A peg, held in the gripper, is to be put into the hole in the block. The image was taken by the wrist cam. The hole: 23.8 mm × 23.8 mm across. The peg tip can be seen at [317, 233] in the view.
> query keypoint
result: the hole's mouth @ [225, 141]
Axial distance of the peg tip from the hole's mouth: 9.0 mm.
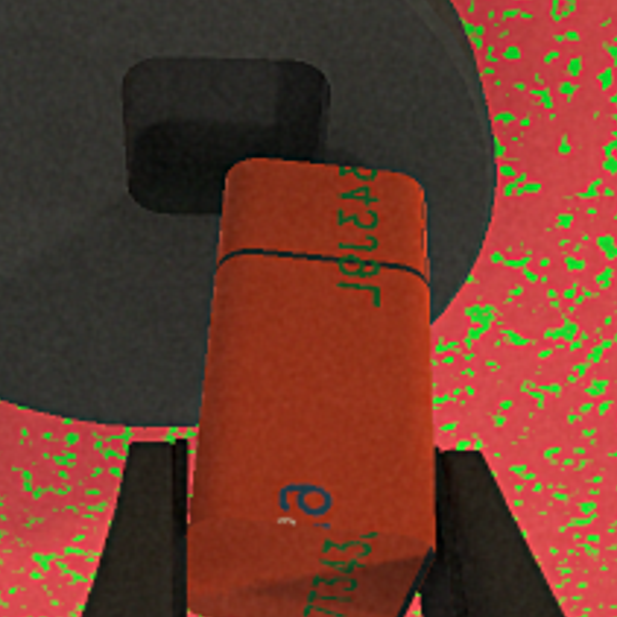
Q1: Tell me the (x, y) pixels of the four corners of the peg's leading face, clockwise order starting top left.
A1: [227, 154], [430, 176], [396, 304], [217, 285]
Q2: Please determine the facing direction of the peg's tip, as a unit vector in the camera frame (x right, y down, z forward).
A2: [0.12, -0.85, 0.52]
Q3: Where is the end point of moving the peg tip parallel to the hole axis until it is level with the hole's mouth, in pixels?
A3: [315, 183]
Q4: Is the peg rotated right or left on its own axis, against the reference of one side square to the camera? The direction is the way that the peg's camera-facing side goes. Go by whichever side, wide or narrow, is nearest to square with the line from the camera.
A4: Right
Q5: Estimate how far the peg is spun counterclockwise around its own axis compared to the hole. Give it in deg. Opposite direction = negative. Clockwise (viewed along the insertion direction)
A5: -2
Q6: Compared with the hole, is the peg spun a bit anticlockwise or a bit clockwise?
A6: clockwise
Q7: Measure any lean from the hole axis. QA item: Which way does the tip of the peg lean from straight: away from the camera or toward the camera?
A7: The tip leans 4° toward the camera.
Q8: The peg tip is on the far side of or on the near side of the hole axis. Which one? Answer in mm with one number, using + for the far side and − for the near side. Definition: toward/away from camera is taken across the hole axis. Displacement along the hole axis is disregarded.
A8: 6.6
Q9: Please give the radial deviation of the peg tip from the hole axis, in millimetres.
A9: 12.6 mm
